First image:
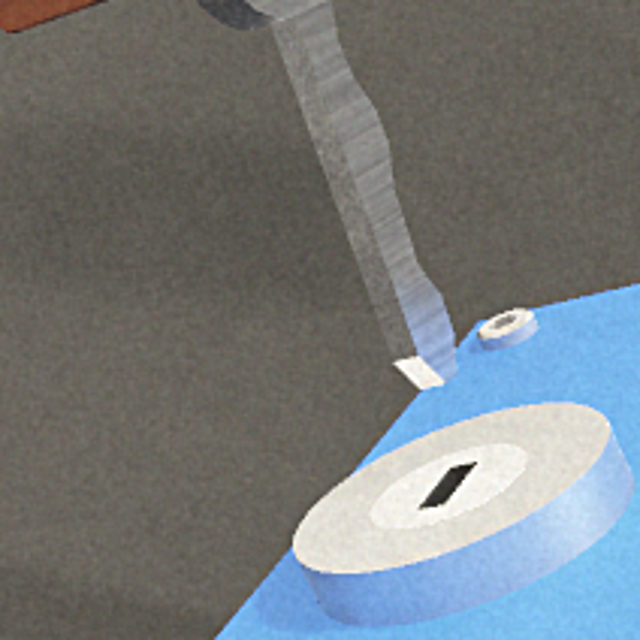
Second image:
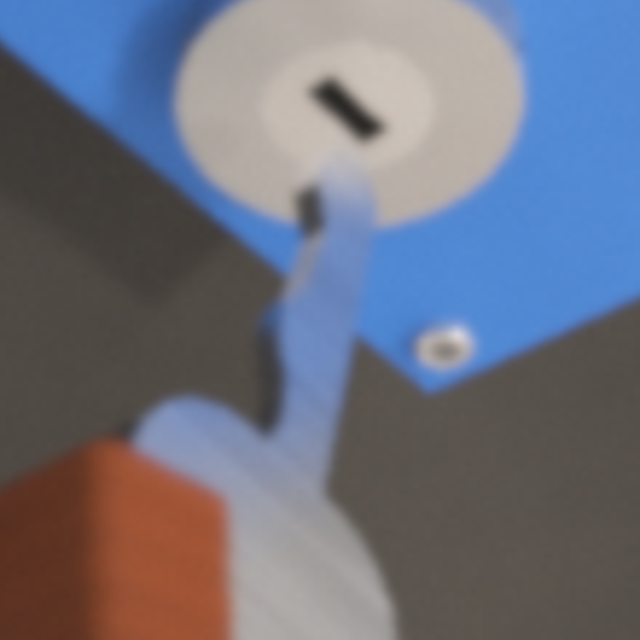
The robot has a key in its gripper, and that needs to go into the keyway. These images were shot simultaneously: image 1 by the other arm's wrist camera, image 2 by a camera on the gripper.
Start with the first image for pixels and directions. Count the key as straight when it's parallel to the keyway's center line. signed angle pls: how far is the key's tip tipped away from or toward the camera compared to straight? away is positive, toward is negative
-8.3°
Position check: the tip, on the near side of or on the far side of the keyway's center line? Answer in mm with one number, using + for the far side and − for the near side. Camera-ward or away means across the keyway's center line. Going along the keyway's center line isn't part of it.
1.0
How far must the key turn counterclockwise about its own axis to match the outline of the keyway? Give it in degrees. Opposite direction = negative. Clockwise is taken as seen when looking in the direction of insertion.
0.0
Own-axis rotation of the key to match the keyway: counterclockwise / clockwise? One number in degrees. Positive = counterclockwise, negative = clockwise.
0.0
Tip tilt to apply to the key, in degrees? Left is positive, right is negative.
-4.9°
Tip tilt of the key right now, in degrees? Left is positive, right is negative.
+4.9°
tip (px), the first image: [439, 382]
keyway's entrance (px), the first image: [447, 486]
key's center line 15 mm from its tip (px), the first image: [372, 199]
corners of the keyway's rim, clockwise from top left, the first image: [450, 467], [478, 461], [444, 505], [416, 510]
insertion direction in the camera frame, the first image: [0.47, 0.86, 0.20]
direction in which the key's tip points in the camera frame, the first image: [0.36, 0.93, 0.09]
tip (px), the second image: [342, 158]
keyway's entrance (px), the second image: [347, 110]
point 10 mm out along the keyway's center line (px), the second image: [343, 213]
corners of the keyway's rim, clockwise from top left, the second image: [304, 91], [331, 74], [389, 129], [362, 144]
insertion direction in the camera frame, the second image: [0.08, -0.88, 0.47]
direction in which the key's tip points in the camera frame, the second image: [0.20, -0.80, 0.56]
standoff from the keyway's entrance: 7.6 mm
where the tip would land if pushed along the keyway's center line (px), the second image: [346, 80]
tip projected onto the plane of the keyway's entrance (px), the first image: [479, 467]
